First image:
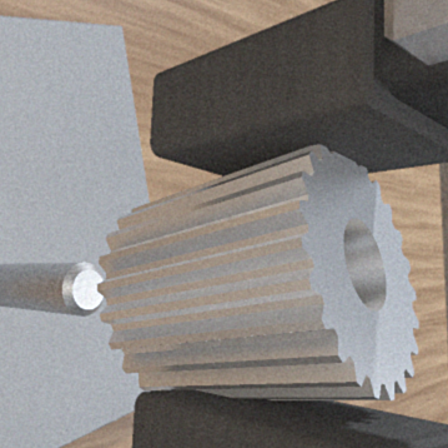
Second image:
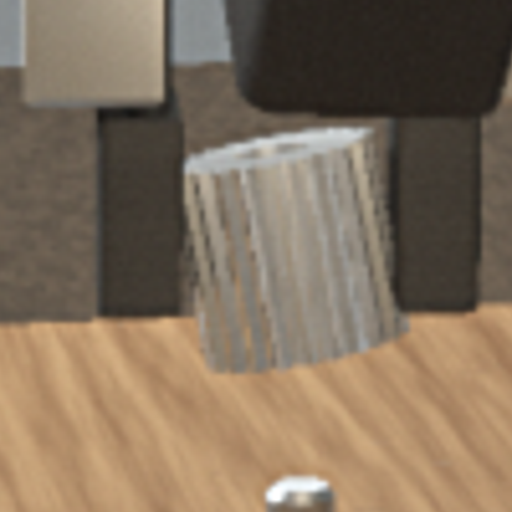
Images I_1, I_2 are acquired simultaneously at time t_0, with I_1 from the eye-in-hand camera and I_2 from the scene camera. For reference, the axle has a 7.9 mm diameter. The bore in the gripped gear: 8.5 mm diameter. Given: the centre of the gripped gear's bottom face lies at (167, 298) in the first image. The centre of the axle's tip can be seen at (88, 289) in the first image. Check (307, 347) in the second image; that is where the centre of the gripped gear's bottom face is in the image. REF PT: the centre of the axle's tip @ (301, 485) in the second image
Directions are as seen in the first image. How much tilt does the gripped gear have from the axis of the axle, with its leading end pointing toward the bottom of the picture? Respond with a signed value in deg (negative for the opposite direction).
11

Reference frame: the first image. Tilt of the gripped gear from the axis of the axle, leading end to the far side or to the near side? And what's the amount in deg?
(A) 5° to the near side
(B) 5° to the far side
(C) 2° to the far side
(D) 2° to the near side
A

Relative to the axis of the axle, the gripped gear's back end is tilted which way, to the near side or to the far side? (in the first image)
far side

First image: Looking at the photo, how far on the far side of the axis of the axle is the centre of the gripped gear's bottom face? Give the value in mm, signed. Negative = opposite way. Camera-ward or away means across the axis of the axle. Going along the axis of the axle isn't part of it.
-0.5
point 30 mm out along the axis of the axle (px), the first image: (268, 299)
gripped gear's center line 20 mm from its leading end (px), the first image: (331, 270)
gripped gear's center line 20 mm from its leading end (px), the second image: (275, 177)
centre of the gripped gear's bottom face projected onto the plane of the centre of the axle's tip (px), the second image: (306, 486)
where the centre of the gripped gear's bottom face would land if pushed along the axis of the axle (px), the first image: (86, 293)

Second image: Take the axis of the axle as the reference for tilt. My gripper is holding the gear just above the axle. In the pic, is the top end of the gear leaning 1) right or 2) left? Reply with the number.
2

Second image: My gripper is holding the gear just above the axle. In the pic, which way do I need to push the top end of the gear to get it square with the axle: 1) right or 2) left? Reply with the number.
1
